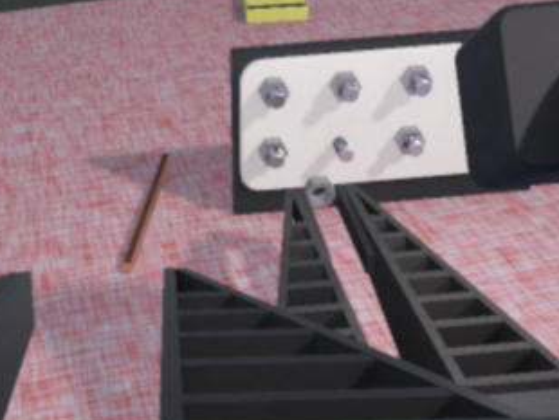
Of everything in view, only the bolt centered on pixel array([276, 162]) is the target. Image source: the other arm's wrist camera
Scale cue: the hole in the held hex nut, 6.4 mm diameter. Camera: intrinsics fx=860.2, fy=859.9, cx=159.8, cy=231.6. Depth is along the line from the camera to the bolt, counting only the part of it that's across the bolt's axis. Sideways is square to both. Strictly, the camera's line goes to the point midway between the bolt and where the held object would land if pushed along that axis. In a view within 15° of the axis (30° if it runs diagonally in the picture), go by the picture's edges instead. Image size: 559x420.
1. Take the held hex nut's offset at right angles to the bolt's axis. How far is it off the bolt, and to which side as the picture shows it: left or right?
10.0 mm to the right
